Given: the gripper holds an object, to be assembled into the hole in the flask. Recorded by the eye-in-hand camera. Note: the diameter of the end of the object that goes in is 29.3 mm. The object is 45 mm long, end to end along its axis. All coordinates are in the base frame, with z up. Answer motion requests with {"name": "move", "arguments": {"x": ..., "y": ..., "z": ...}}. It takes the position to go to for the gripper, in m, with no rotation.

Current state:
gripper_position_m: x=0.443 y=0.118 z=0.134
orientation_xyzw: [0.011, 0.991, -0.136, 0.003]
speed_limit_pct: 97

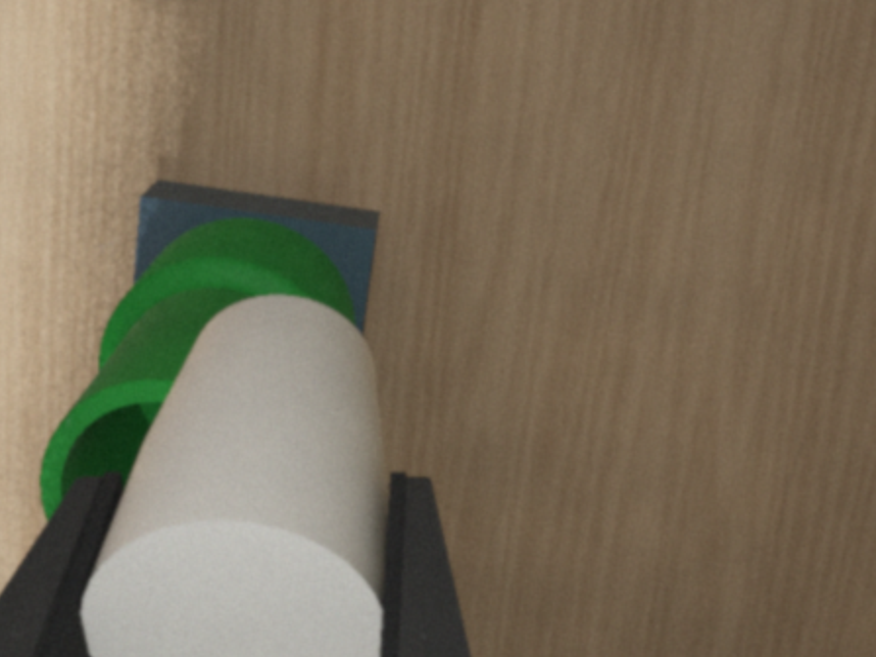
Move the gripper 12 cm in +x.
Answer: {"name": "move", "arguments": {"x": 0.563, "y": 0.118, "z": 0.134}}
